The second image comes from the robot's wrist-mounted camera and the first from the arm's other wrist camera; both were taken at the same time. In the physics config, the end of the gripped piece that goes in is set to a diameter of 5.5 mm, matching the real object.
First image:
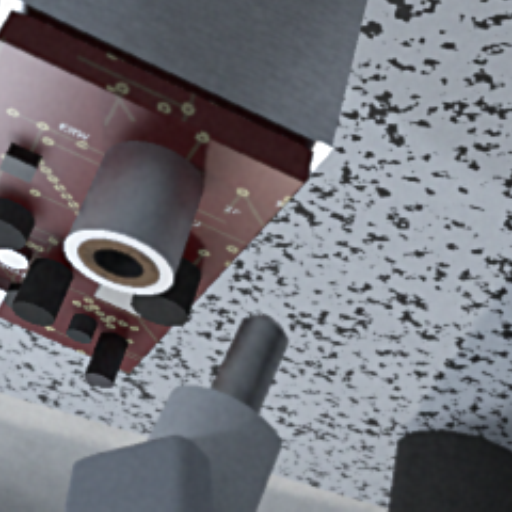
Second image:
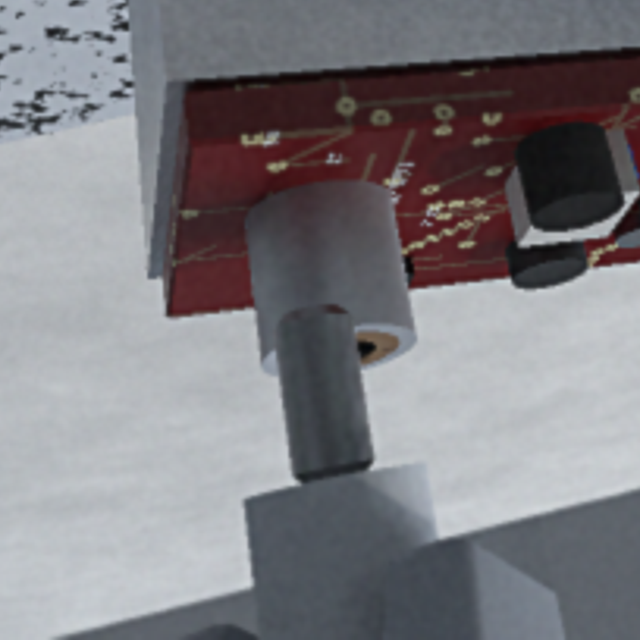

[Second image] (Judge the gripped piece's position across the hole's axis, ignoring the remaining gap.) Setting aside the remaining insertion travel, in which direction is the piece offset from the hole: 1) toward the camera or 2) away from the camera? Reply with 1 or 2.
1
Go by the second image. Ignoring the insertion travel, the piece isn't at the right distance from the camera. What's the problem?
It's too close to the camera.
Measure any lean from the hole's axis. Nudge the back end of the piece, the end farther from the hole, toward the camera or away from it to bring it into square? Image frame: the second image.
Toward the camera
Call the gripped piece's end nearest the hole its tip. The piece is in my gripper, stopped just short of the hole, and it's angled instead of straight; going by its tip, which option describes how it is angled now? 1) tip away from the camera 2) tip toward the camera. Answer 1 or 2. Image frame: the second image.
2
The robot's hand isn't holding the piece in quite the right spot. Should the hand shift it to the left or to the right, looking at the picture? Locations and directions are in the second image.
It should shift it to the right.
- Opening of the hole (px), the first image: (118, 263)
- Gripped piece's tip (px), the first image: (267, 326)
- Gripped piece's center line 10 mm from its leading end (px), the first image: (229, 412)
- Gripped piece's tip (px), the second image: (311, 310)
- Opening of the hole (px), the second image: (339, 352)
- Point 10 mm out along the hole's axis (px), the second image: (359, 484)
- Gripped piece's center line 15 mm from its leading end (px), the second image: (345, 548)
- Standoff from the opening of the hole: 2 mm
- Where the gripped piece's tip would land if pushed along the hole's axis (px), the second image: (307, 283)
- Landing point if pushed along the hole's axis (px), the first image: (272, 309)
